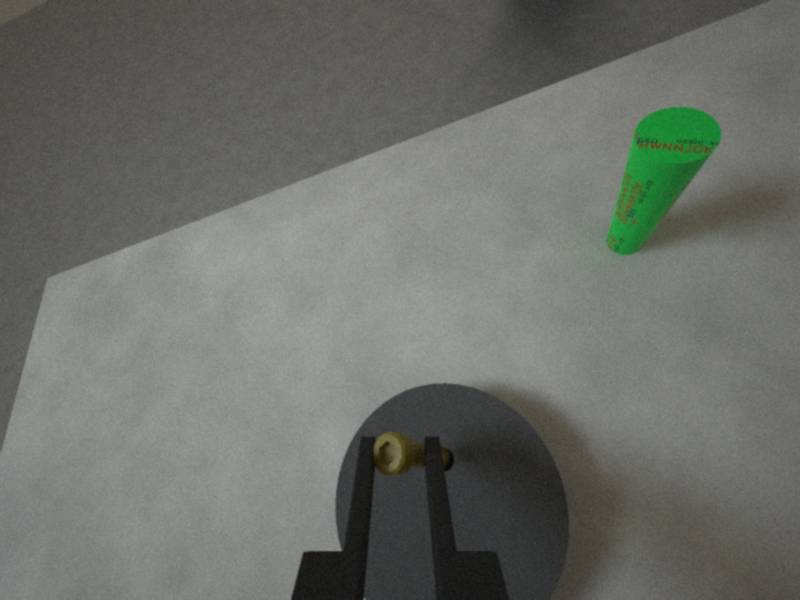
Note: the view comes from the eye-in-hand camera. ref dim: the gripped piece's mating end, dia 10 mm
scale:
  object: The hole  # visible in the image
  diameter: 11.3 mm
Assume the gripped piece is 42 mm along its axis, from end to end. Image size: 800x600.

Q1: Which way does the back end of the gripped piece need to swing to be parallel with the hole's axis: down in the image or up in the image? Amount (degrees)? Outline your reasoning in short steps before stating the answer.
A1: Tip at (439,456)
30 mm back along its center line: (404,454)
If it were straight, that would be at (426,454)
The difference has a component of 0.5 px up in the image
At about 2.67 px/mm, that's 0.5 / 2.67 = 0.2 mm
Its back end leans asin(0.2 / 30) = 0° that way
=> 0 degrees
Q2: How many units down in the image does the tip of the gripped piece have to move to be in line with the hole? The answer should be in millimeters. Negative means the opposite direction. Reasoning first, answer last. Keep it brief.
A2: Tip at (439,456), hole at (442,459)
Gap along the axis ≈ 11.5 mm
Pushed straight in, it lands at (443,456)
Its miss has a component of 2.8 px up in the image
Scale that way ≈ 2.19 px/mm
Offset = 2.8 / 2.19 = 1.3 mm
=> 1.3
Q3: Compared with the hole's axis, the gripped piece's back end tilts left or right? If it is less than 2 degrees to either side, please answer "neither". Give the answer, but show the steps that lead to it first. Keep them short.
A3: Tip at (439,456)
30 mm back along its center line: (404,454)
If it were straight, that would be at (426,454)
The difference has a component of 22.8 px left
At about 2.41 px/mm, that's 22.8 / 2.41 = 9.5 mm
Its back end leans asin(9.5 / 30) = 18° that way, so its tip points right
=> left
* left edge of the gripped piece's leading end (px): (430,456)
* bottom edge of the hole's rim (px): (443,471)
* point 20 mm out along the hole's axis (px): (435,458)
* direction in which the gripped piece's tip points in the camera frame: [0.56, 0.34, 0.75]
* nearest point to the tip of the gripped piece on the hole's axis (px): (438,459)
